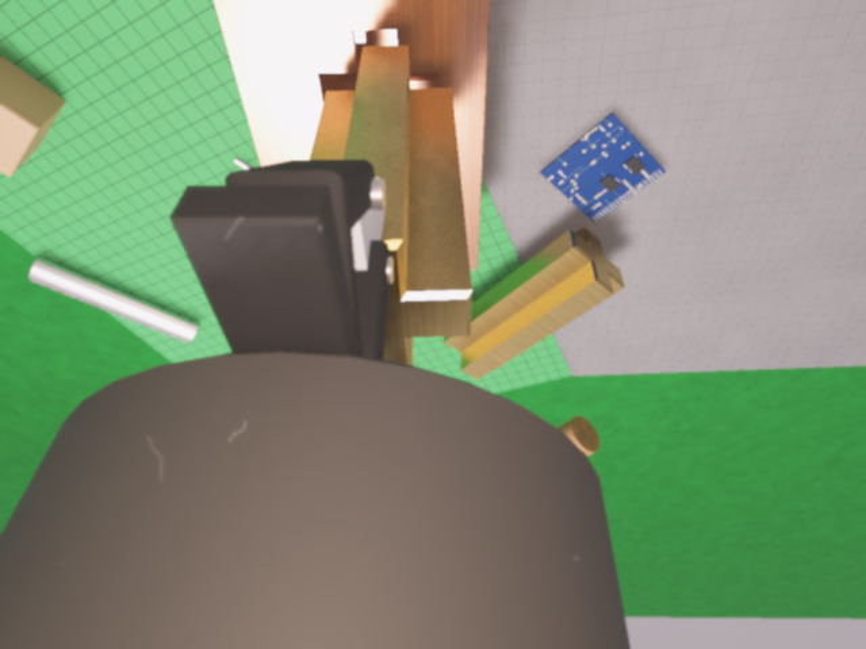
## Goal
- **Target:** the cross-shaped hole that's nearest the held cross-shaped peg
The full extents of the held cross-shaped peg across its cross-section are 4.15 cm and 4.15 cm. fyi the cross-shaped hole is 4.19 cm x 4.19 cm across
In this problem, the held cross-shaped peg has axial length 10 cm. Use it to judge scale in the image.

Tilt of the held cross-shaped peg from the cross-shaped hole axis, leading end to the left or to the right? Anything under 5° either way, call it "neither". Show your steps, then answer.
Leading end at [390, 108]
50 mm back along its center line: [385, 190]
If it were straight, that would be at [376, 194]
The difference has a component of 8.2 px to the right
At about 3.62 px/mm, that's 8.2 / 3.62 = 2.3 mm
Its back end leans asin(2.3 / 50) = 3° that way, so its leading end points to the left
=> neither

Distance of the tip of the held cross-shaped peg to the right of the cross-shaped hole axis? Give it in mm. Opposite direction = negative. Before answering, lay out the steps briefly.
Leading end at [390, 108], cross-shaped hole at [380, 93]
Gap along the axis ≈ 9.8 mm
Pushed straight in, it lands at [393, 94]
Its miss has a component of 13.4 px to the right
Scale that way ≈ 2.88 px/mm
Offset = 13.4 / 2.88 = 4.7 mm
=> 4.7

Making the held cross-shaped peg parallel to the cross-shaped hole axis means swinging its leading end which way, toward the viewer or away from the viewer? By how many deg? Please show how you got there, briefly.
Leading end at [390, 108]
50 mm back along its center line: [385, 190]
If it were straight, that would be at [376, 194]
The difference has a component of 5.4 px toward the viewer
At about 2.98 px/mm, that's 5.4 / 2.98 = 1.8 mm
Its back end leans asin(1.8 / 50) = 2° that way, so its leading end points away from the viewer
=> 2° toward
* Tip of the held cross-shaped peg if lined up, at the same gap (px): [377, 106]
